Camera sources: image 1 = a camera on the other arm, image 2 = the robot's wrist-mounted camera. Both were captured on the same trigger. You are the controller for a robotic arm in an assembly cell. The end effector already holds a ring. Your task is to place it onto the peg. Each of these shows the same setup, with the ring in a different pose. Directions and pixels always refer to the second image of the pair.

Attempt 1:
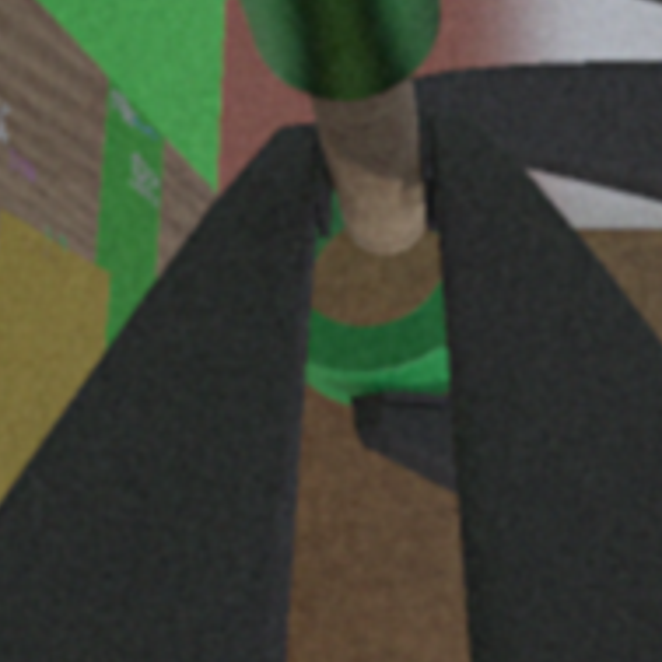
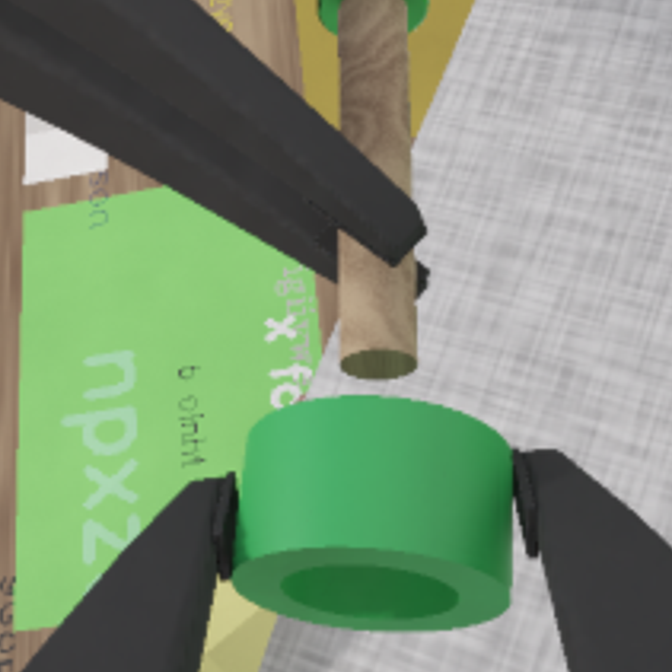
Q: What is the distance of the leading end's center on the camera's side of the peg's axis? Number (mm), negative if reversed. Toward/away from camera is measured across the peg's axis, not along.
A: -3

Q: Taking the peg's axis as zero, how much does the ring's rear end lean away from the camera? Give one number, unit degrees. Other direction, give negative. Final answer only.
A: -3

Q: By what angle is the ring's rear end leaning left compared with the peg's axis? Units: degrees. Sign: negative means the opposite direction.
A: +4
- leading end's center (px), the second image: [378, 452]
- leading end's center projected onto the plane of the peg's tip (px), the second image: [376, 374]
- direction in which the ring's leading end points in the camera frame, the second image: [0.10, -0.89, 0.45]

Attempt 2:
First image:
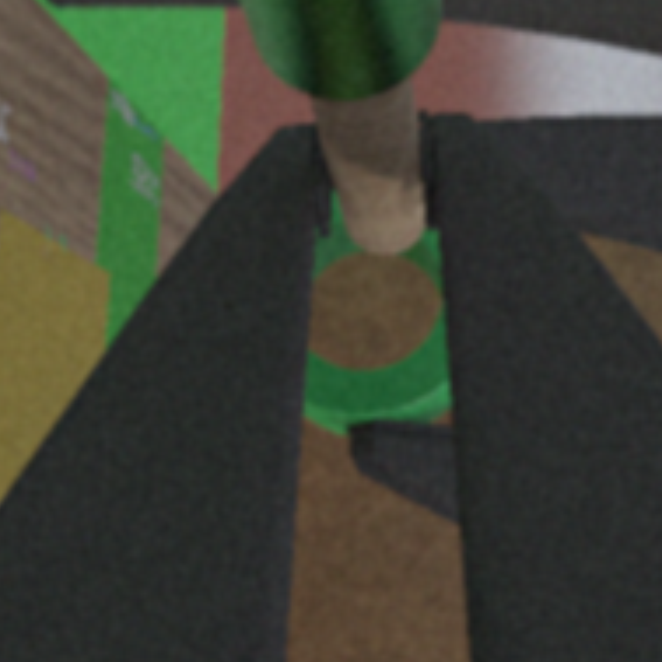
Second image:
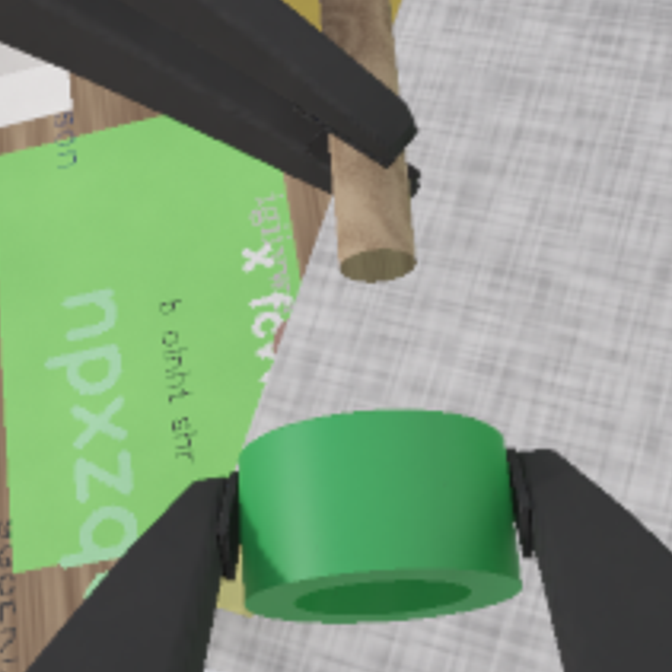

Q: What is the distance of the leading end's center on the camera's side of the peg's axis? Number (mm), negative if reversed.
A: -4

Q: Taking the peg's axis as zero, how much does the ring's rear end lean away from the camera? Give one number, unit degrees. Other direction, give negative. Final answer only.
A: 0

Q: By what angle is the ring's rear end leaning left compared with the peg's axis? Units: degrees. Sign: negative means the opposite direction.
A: 0
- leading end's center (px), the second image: [370, 452]
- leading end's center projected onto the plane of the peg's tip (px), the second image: [356, 283]
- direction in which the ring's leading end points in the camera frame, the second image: [-0.05, -0.93, 0.37]
